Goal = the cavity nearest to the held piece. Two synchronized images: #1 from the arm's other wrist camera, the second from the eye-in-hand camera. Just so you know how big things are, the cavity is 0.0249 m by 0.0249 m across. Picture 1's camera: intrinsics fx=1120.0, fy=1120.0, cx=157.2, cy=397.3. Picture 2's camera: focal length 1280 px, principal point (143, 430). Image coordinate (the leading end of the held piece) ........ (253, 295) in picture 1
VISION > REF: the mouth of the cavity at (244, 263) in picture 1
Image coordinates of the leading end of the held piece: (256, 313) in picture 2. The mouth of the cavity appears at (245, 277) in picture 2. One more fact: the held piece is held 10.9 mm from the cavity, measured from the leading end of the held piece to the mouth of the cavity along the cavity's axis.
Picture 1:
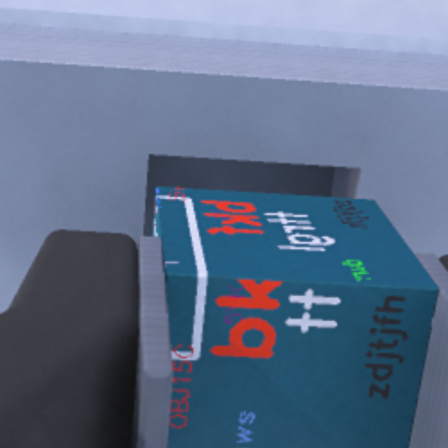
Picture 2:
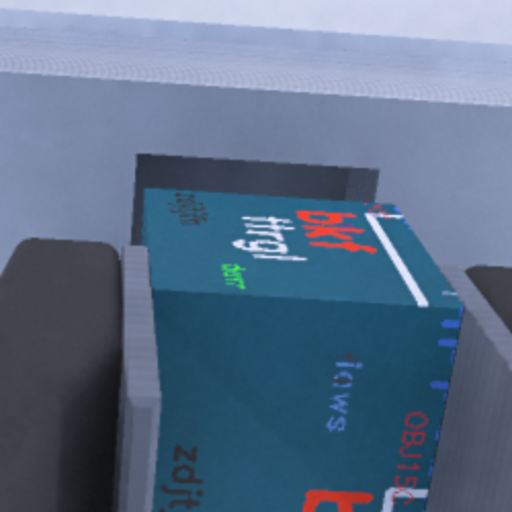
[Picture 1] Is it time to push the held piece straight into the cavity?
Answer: Yes. It's lined up and straight, so guide it straight in.
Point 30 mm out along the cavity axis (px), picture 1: (273, 365)
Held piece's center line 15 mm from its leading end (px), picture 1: (269, 348)
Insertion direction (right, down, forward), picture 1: [-0.03, -0.44, 0.90]
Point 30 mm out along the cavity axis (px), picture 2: (279, 394)
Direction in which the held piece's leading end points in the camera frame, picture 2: [-0.02, -0.44, 0.90]
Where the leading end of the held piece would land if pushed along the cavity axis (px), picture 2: (245, 276)
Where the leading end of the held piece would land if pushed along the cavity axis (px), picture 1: (244, 263)
